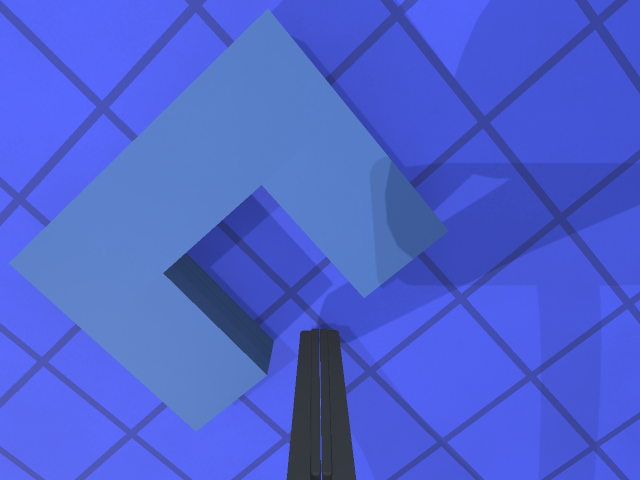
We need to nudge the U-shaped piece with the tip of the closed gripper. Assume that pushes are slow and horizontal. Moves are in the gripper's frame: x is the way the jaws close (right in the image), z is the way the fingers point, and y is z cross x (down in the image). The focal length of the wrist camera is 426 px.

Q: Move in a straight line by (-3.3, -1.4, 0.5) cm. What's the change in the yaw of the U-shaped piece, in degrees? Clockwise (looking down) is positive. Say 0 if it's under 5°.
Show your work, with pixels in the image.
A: The push goes from (319, 341) to (204, 295).
In the image, it goes mostly left.
The center of mass is at (224, 226). Projected to the push's height, it's at (228, 222).
The push's line passes below the center of mass.
Pushing left, below the center of mass, turns it clockwise.
Answer: 22

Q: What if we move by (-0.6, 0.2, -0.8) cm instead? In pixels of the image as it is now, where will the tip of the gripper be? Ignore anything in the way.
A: (299, 367)

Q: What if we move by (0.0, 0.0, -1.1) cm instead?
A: (320, 372)

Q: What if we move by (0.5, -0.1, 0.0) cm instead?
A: (337, 339)

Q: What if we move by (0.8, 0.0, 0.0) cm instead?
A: (347, 341)
